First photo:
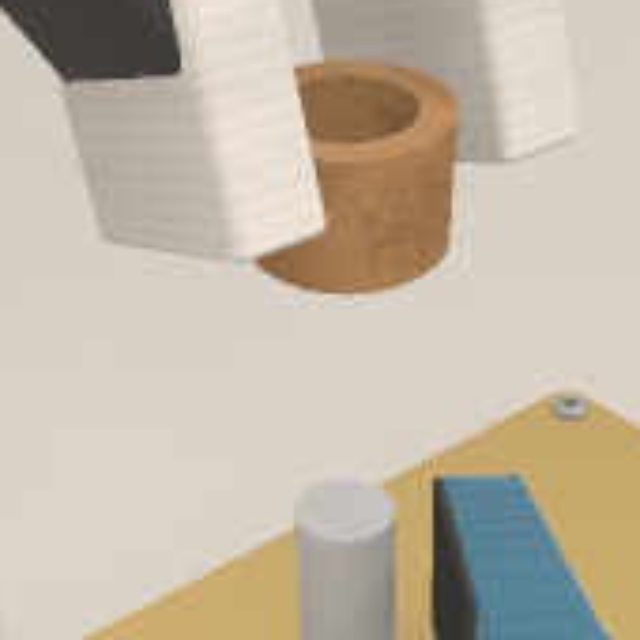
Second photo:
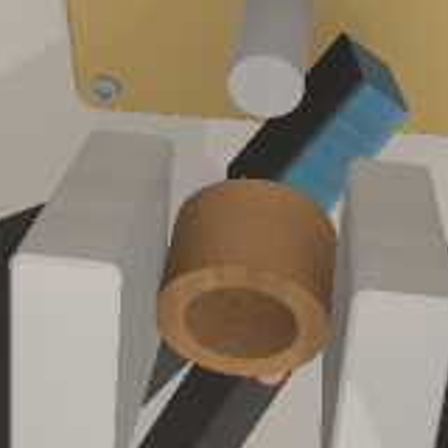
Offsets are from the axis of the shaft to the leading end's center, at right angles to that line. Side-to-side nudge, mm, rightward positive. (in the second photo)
-1 mm
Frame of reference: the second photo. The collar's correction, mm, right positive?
-1 mm
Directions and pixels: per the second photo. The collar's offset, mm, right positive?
1 mm
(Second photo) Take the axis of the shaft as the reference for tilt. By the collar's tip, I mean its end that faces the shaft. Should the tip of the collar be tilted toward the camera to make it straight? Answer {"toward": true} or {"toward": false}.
{"toward": false}
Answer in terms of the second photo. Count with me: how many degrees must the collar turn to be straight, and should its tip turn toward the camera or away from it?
3.5 degrees, away from the camera.
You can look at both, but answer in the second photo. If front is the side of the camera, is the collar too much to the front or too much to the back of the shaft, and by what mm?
Too much to the front, 1 mm.
